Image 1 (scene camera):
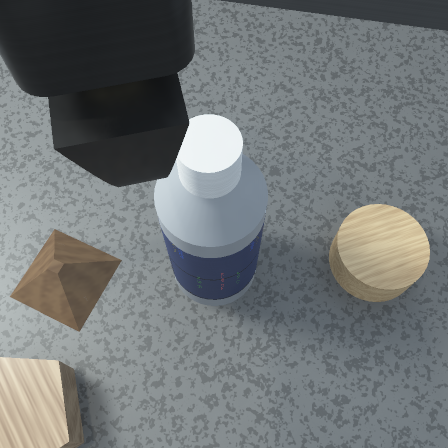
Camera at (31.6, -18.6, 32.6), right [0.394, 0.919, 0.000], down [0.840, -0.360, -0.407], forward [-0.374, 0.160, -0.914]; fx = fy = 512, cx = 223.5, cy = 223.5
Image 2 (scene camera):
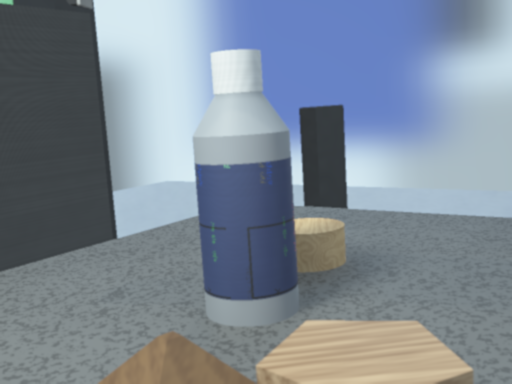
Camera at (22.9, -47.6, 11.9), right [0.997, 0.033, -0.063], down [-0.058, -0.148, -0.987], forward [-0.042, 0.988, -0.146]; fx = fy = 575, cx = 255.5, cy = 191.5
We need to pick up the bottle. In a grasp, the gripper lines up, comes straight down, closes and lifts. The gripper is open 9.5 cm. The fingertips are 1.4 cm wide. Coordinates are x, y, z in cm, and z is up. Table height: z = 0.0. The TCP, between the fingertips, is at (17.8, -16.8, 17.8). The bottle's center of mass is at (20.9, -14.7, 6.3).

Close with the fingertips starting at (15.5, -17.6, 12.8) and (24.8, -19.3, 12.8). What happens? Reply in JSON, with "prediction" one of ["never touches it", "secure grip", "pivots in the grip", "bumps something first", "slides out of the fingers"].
{"prediction": "never touches it"}
